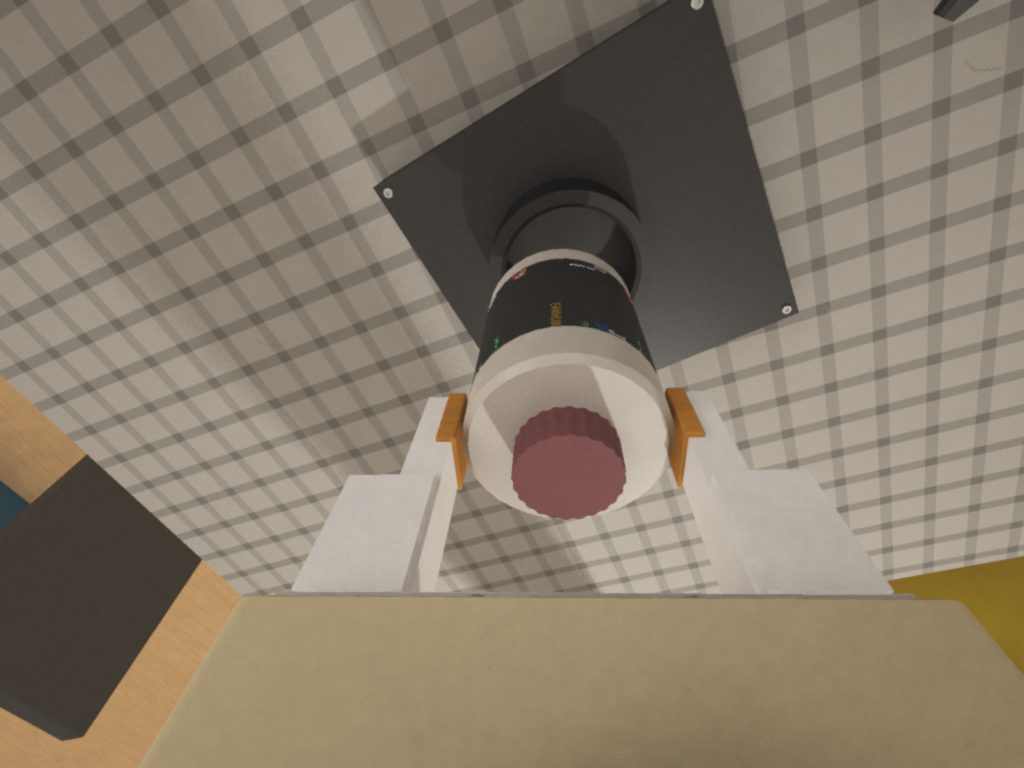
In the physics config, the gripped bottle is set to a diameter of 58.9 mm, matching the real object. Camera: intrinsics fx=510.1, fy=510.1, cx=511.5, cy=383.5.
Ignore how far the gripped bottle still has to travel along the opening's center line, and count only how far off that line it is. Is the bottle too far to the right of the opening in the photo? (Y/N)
N
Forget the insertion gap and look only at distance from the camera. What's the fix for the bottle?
Move it toward the camera.
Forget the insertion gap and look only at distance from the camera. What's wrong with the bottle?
Too far from the camera.
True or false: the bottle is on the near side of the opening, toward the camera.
False
